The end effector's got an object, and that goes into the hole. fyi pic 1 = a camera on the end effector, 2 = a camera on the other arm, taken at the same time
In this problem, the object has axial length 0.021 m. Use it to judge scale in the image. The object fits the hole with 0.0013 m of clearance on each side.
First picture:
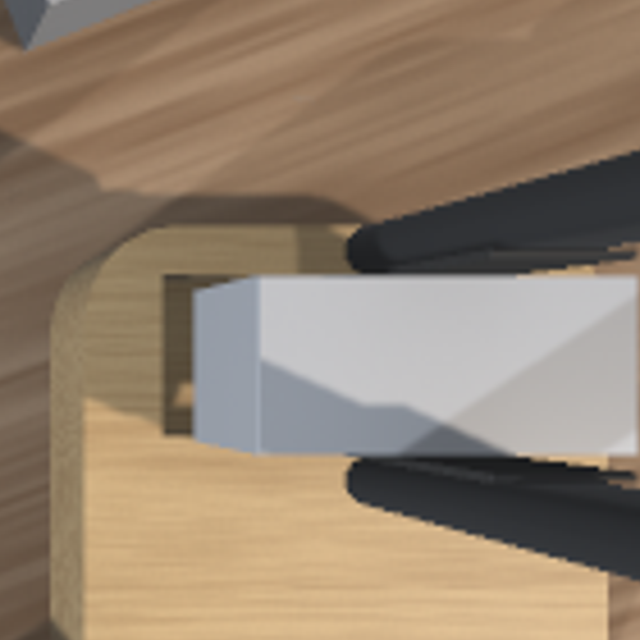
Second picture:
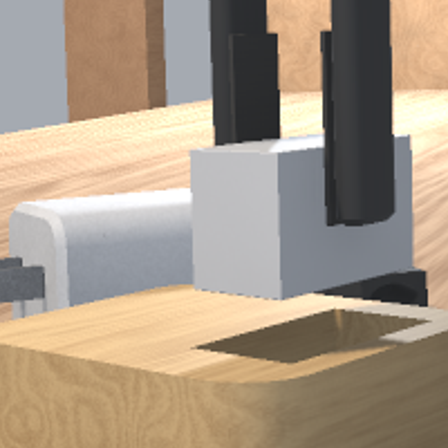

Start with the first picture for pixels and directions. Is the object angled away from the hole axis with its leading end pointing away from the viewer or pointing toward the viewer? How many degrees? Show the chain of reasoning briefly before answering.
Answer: Leading end at (353, 366)
20 mm back along its center line: (444, 365)
If it were straight, that would be at (445, 366)
The difference has a component of 0.5 px toward the viewer
At about 11.16 px/mm, that's 0.5 / 11.16 = 0.0 mm
Its rear end leans asin(0.0 / 20) = 0° that way
Answer: 0 deg
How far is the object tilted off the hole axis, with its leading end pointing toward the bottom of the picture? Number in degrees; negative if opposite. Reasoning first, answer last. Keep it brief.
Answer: Leading end at (353, 366)
20 mm back along its center line: (444, 365)
If it were straight, that would be at (445, 366)
The difference has a component of 0.6 px toward the top of the picture
At about 11.15 px/mm, that's 0.6 / 11.15 = 0.1 mm
Its rear end leans asin(0.1 / 20) = 0° that way
Answer: 0
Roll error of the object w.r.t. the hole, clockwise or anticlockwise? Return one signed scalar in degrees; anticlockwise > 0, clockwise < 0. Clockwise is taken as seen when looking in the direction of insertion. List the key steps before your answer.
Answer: Across its leading end, its midline runs from (353, 291) to (353, 441)
Matched to the hole, that would run from (353, 291) to (353, 441)
So it's rolled about 0°
Answer: 0
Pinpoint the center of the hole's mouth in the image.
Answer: (322, 355)
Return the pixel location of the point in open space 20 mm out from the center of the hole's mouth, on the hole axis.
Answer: (402, 353)
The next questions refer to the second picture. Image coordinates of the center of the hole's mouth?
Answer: (315, 333)
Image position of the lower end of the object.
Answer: (306, 278)
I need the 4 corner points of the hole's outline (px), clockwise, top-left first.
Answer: (190, 347), (334, 308), (433, 320), (291, 364)
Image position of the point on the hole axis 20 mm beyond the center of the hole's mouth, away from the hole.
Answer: (311, 202)
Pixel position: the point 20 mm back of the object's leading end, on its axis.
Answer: (303, 147)
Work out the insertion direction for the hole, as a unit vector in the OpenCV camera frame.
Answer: [0.04, 1.00, 0.08]
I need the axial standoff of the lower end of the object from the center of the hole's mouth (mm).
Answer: 8.4 mm
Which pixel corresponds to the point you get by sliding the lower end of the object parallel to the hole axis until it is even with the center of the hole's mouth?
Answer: (308, 332)
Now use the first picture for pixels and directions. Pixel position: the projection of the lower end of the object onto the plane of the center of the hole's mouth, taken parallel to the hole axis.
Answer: (322, 366)
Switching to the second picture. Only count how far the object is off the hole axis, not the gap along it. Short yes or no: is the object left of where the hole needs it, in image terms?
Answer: Yes
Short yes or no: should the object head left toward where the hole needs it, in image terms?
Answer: No
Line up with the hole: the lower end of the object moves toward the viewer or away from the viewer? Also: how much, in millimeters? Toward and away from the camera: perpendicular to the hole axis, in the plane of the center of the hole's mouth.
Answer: Toward, 0.7 mm
